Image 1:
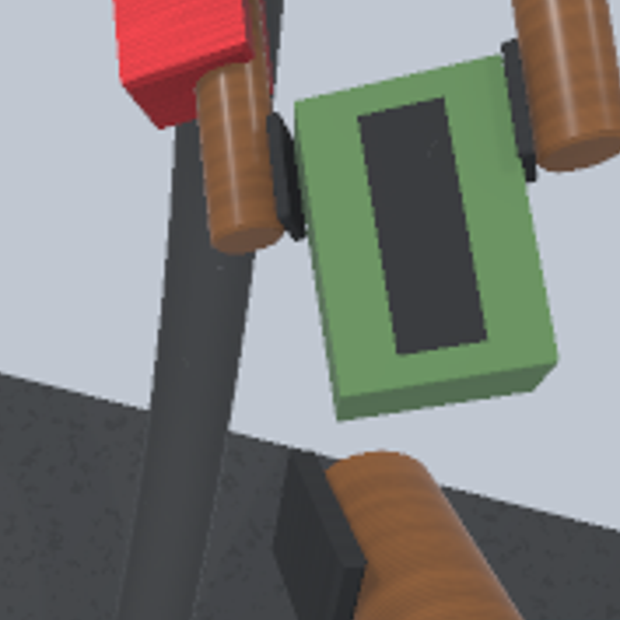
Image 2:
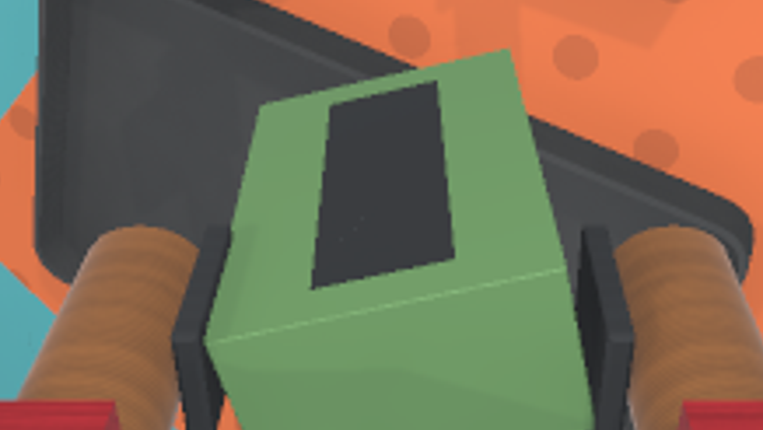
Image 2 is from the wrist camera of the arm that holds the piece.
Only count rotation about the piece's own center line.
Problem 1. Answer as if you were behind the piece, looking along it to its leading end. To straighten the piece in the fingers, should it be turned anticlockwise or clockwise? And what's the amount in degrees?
clockwise, 13 degrees
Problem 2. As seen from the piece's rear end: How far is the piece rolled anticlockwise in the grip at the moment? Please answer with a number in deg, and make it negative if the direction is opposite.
+13
